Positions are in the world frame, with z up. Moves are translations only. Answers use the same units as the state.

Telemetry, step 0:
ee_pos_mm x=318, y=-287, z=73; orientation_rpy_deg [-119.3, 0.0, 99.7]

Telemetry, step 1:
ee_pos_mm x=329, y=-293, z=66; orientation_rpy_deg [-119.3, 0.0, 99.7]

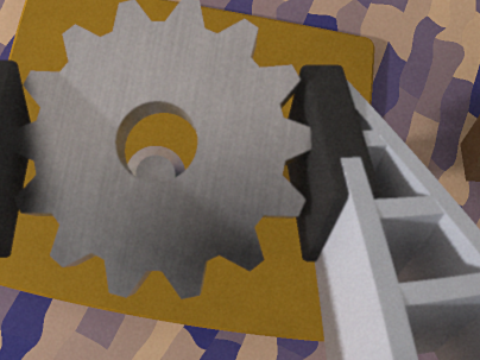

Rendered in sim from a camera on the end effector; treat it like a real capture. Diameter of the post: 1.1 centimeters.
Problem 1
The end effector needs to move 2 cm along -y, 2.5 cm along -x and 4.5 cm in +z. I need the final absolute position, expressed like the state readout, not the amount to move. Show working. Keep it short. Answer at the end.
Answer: Now at x=329, y=-293, z=66
Move by x=-25, y=-20, z=45
x: 329 - 25 = 304
y: -293 - 20 = -313
z: 66 + 45 = 111
So: x=304, y=-313, z=111
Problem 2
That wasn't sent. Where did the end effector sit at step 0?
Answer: x=318, y=-287, z=73
